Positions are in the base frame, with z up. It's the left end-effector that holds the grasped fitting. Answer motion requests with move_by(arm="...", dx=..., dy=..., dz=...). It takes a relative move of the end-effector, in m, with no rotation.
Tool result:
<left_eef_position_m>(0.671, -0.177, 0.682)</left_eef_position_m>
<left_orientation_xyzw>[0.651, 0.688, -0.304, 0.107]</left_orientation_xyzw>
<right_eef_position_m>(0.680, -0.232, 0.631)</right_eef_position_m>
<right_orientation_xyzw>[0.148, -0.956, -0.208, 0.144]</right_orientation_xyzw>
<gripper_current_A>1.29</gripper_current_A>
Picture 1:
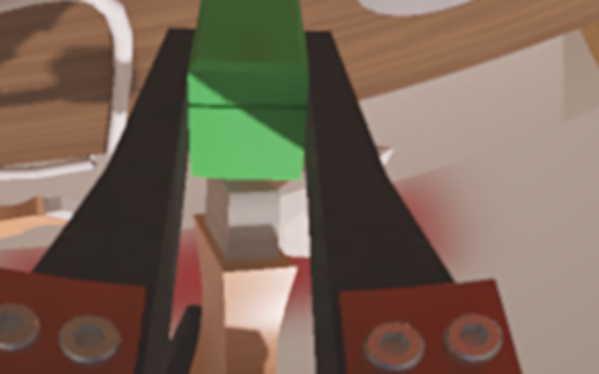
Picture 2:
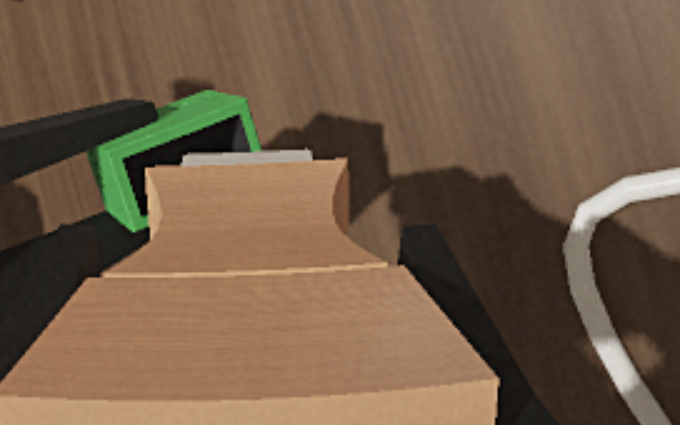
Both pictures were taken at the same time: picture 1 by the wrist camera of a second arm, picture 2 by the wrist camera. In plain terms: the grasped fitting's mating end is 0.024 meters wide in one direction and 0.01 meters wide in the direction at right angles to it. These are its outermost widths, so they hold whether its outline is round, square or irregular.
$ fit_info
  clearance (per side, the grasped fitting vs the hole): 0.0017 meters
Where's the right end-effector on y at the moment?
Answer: -0.232 m
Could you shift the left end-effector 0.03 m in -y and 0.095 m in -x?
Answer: move_by(arm="left", dx=-0.095, dy=-0.030, dz=0.000)
